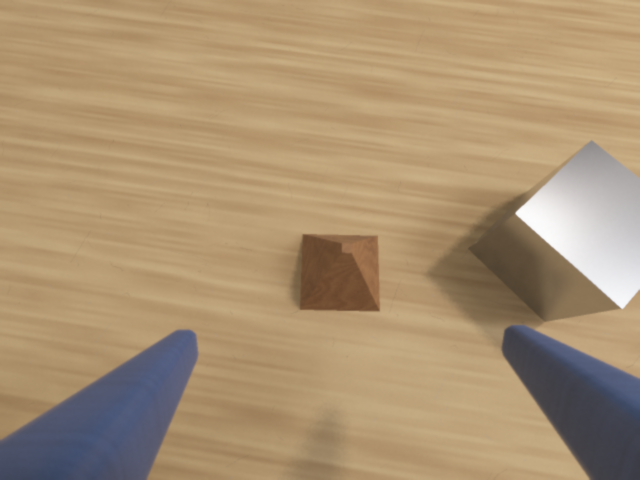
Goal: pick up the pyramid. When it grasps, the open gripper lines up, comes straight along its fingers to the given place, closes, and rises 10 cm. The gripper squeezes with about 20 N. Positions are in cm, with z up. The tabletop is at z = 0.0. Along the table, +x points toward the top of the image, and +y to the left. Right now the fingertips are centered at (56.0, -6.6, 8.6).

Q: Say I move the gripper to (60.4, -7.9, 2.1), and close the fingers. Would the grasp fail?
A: No
